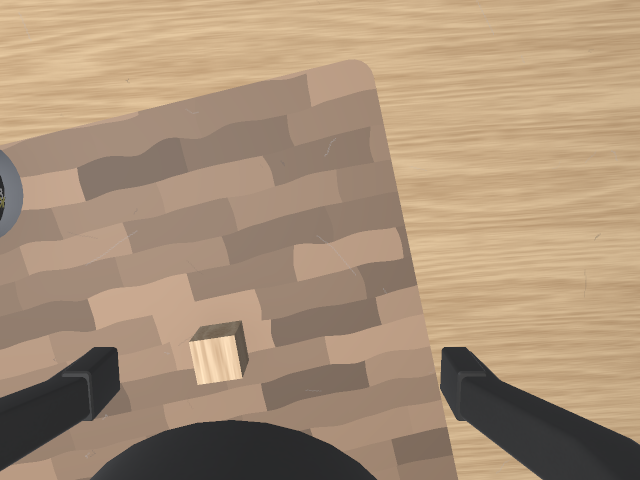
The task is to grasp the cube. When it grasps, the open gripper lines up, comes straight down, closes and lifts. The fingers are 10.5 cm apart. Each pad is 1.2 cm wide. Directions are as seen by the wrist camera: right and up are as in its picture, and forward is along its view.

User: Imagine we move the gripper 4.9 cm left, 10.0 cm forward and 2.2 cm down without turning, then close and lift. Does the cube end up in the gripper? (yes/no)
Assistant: yes

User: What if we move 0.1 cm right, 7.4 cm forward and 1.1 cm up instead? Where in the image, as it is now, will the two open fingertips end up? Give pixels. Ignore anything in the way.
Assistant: (186, 304) and (404, 304)

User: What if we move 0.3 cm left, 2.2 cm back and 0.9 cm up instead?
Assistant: (74, 356) and (449, 356)
